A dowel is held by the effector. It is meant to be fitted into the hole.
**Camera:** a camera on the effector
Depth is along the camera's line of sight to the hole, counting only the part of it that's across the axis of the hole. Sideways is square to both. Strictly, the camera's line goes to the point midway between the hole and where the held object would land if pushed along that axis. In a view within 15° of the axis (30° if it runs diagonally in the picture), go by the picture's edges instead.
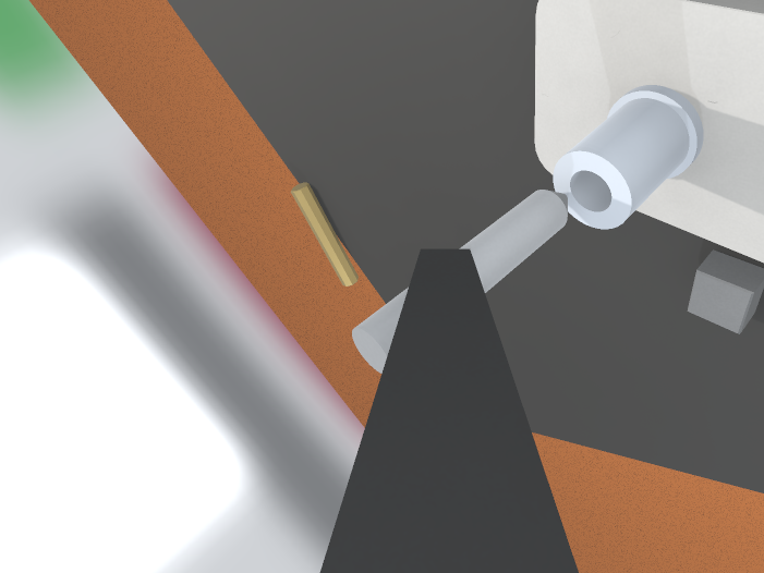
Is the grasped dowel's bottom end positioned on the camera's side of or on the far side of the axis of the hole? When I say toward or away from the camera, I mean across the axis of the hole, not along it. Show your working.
Leading end at [563, 197], hole at [590, 191]
Gap along the axis ≈ 0.3 mm
Pushed straight in, it lands at [564, 197]
Its miss has a component of 23.0 px away from the camera
Scale that way ≈ 2.67 px/mm
Offset = 23.0 / 2.67 = 8.6 mm
So: Far side
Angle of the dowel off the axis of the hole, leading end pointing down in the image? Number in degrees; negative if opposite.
2
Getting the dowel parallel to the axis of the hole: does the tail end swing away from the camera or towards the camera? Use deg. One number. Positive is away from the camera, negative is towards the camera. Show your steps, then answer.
Leading end at [563, 197]
50 mm back along its center line: [435, 300]
If it were straight, that would be at [435, 312]
The difference has a component of 7.7 px towards the camera
At about 1.78 px/mm, that's 7.7 / 1.78 = 4.3 mm
Its tail end leans asin(4.3 / 50) = 5° that way, so its leading end points away from the camera
So: 5
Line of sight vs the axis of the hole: 47 degrees
